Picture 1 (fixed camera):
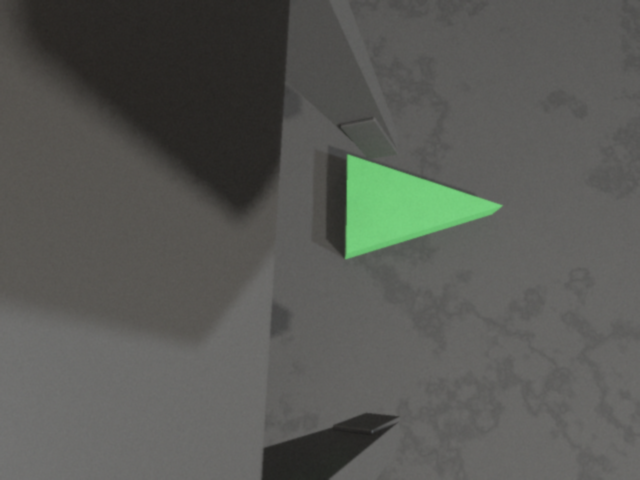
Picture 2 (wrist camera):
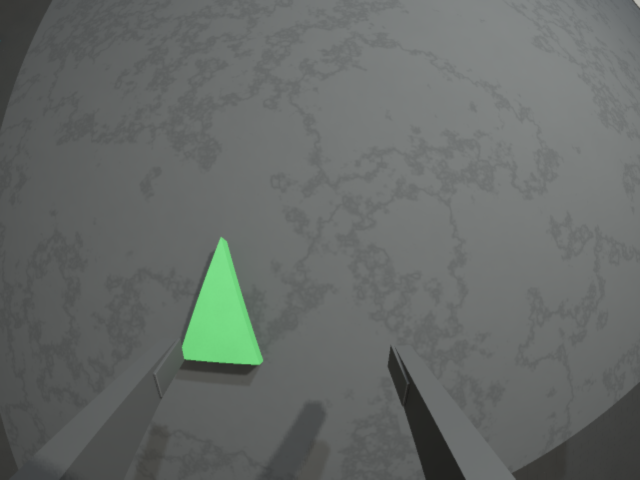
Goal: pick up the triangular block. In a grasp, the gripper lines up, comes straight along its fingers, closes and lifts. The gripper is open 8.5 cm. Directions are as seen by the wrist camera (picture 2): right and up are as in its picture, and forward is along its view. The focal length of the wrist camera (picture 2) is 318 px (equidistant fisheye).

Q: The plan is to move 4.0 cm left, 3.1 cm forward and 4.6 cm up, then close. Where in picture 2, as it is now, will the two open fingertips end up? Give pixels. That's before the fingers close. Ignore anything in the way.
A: (137, 239) and (295, 242)

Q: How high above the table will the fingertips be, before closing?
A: 2.6 cm

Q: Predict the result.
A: A finger catches its edge, and pushes it aside.

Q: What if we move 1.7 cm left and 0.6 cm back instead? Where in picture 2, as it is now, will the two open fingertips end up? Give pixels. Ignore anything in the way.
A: (141, 348) and (347, 362)

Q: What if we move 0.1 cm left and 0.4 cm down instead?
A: (181, 358) and (385, 364)
